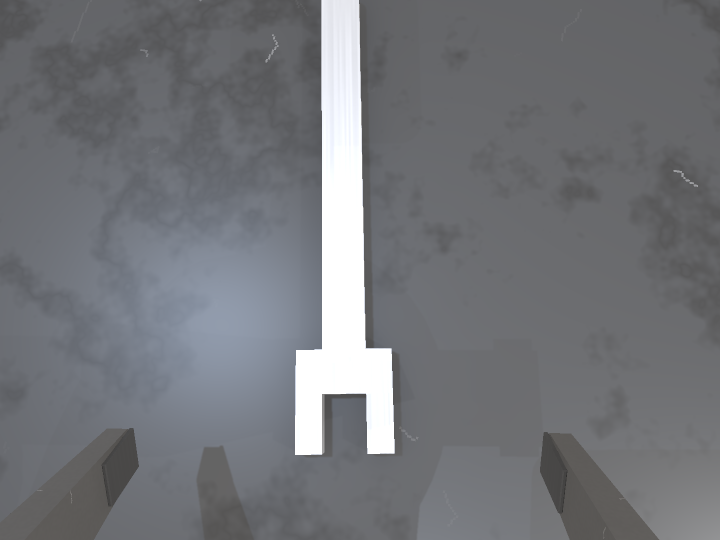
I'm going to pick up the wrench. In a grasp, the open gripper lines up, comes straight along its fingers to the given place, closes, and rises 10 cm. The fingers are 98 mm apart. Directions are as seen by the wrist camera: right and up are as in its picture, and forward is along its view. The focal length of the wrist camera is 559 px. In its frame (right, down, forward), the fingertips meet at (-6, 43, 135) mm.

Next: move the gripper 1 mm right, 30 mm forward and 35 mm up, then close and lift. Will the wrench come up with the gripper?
No

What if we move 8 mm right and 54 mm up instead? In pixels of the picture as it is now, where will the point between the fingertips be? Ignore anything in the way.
(369, 225)

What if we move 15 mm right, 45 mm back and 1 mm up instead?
(415, 533)

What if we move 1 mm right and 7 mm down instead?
(342, 478)

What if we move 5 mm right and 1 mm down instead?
(359, 452)
